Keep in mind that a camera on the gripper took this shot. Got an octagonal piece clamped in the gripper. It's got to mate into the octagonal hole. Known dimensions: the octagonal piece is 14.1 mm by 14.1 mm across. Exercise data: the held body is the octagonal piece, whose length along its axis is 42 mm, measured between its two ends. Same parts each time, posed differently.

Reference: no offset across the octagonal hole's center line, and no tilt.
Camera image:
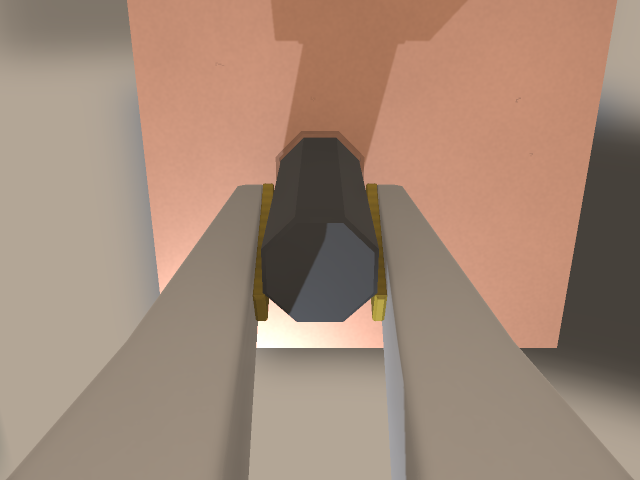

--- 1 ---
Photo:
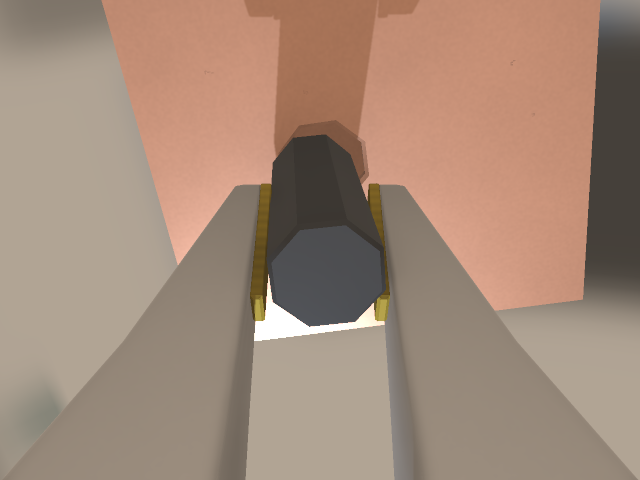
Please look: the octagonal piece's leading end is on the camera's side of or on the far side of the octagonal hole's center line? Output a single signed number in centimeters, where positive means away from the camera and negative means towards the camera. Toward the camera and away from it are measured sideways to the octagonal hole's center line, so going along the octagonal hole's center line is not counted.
0.09
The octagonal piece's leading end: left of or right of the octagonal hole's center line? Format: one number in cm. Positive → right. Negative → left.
-0.20
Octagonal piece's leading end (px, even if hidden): [313, 172]
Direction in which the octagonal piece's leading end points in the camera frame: [-0.05, -0.40, 0.91]

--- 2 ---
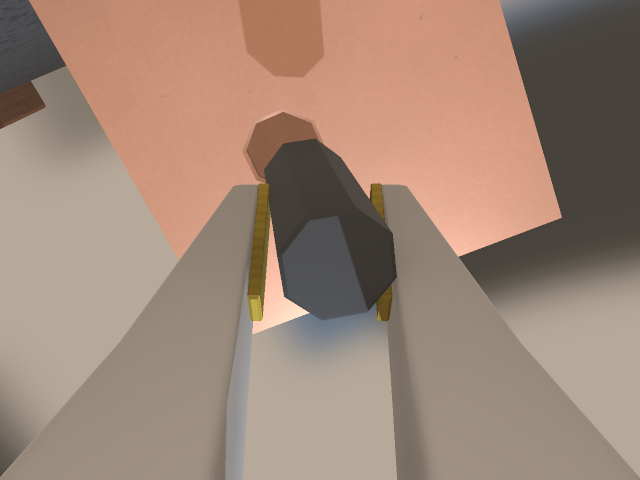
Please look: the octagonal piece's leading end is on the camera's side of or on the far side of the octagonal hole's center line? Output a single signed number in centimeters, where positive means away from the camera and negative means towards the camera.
0.03
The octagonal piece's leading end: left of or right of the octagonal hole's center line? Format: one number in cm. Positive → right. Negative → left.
0.44
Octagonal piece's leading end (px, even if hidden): [304, 178]
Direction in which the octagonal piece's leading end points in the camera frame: [-0.12, -0.35, 0.93]

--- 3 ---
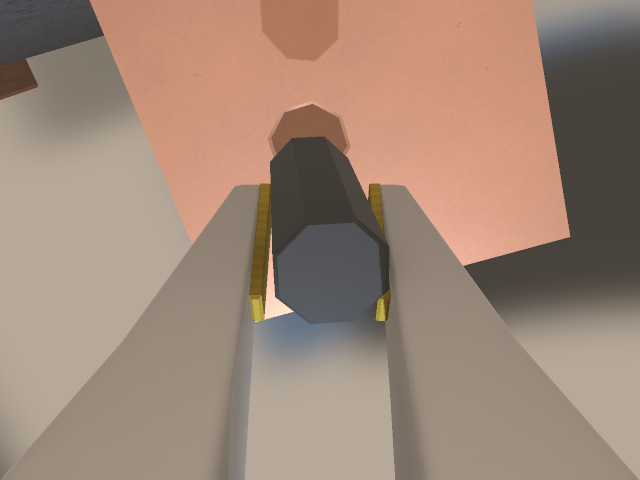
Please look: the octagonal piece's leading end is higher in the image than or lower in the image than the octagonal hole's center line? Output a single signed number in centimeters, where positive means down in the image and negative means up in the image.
0.17
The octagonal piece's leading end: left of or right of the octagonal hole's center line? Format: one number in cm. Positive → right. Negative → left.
0.03
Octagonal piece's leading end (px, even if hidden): [309, 174]
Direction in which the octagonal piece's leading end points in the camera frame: [-0.08, -0.39, 0.92]
